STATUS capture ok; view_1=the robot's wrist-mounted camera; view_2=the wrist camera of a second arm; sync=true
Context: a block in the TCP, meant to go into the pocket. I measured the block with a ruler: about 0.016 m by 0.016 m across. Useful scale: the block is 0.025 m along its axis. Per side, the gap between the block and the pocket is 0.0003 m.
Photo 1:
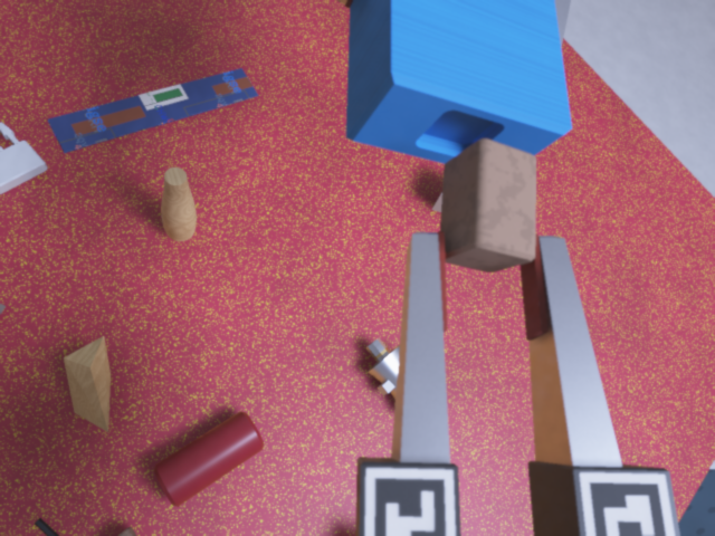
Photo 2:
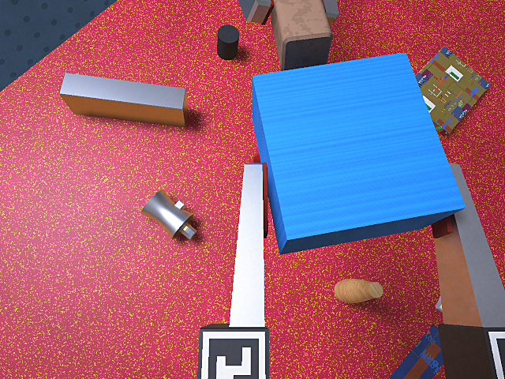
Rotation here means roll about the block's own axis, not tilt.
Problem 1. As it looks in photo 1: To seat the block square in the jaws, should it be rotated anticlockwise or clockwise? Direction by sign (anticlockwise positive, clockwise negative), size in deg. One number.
22

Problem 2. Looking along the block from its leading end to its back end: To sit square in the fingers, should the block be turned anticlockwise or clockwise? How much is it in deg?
Clockwise, 22°

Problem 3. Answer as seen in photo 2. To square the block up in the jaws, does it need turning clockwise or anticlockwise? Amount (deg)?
Clockwise, 22°

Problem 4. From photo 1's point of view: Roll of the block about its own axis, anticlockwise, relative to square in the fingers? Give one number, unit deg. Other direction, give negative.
-22
